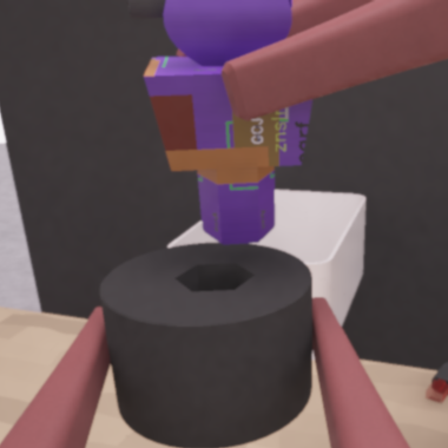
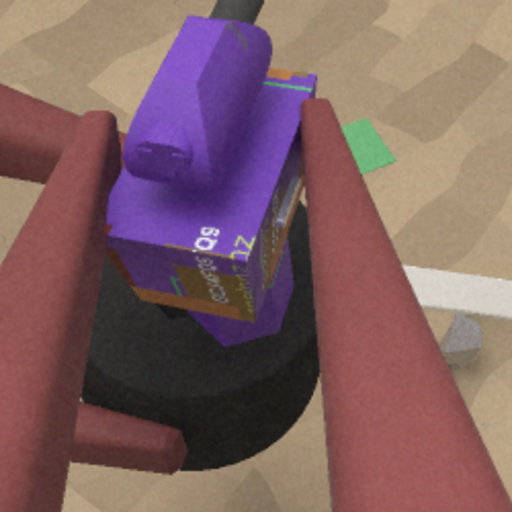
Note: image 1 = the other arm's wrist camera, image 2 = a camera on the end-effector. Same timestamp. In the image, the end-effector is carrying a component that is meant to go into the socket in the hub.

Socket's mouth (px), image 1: (214, 276)
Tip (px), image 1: (239, 230)
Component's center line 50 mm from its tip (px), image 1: (229, 41)
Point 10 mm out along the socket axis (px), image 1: (212, 241)
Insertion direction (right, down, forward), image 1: [0.02, 0.92, 0.40]
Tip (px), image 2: (242, 302)
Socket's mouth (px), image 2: (191, 275)
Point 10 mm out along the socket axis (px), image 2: (189, 248)
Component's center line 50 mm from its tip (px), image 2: (207, 126)
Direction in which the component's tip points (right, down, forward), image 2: [0.03, 0.71, 0.71]
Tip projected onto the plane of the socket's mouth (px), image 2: (242, 323)
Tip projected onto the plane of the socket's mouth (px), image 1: (240, 257)
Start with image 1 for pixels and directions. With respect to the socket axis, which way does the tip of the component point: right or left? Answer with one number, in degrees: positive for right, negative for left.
0
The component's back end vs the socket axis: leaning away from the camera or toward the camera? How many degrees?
Toward, 7 deg
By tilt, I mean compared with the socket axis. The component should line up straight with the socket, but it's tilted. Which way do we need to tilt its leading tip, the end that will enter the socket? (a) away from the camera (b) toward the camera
b
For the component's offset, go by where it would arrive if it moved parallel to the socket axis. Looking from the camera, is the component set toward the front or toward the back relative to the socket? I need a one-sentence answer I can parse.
It is set toward the back.
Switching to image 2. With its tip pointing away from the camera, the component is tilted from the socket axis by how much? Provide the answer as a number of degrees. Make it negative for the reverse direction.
-3
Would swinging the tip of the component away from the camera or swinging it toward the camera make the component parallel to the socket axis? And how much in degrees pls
Away, 3 deg
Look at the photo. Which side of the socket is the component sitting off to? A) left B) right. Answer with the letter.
B
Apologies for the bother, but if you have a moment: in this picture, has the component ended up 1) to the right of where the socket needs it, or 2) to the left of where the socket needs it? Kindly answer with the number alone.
1
